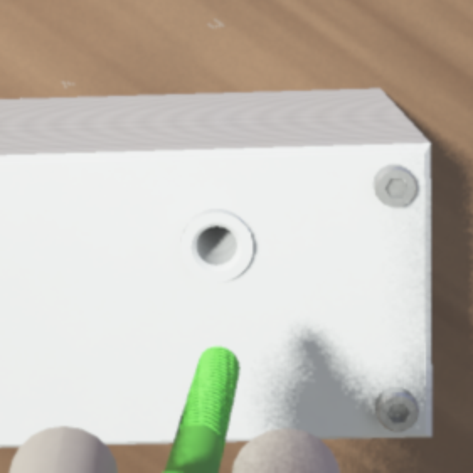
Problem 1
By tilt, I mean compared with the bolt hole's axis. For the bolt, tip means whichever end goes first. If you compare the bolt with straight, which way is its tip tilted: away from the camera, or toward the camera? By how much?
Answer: Away from the camera, 2 degrees
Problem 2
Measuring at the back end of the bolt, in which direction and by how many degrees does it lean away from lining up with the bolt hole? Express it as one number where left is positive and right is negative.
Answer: +9°
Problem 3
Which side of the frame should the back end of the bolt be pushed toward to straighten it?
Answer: Right
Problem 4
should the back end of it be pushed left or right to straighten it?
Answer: right
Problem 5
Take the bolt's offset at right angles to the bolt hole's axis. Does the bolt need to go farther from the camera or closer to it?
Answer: Closer to the camera, by 2.3 mm.
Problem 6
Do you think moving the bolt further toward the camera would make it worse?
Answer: No
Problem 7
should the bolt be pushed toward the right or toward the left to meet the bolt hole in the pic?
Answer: toward the right
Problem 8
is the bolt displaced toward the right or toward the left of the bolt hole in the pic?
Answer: toward the left
